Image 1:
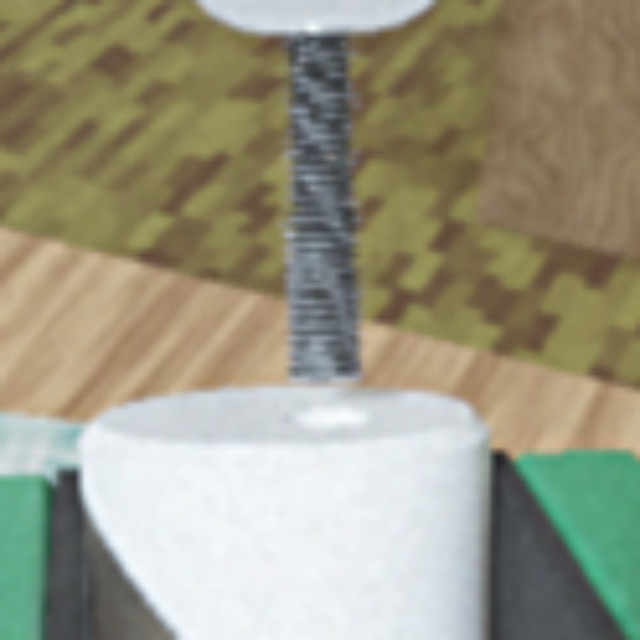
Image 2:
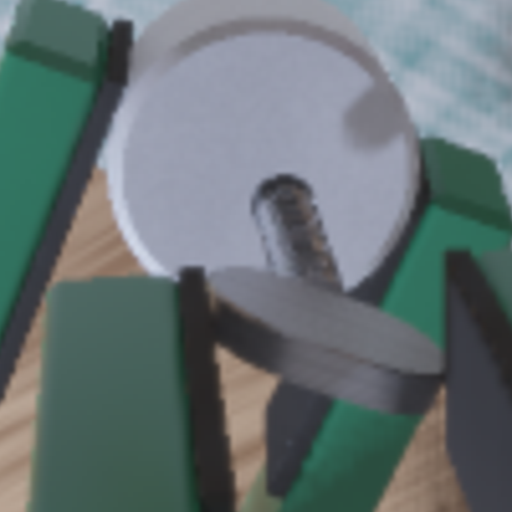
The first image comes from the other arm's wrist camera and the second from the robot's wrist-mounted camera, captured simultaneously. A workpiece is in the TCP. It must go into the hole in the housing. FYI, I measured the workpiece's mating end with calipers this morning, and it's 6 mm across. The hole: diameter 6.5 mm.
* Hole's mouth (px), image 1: (325, 417)
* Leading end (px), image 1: (325, 379)
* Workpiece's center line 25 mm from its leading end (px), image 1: (318, 33)
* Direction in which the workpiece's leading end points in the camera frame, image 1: [0.04, 0.99, 0.17]
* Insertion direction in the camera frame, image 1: [0.04, 0.99, 0.17]
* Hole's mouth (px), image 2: (283, 205)
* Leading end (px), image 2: (287, 215)
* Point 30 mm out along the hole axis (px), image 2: (315, 313)
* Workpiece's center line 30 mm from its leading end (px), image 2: (319, 327)
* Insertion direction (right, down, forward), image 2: [-0.05, -0.31, 0.95]
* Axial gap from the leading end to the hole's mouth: 2.9 mm
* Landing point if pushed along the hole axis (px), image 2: (284, 206)
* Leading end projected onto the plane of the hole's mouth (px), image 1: (326, 417)
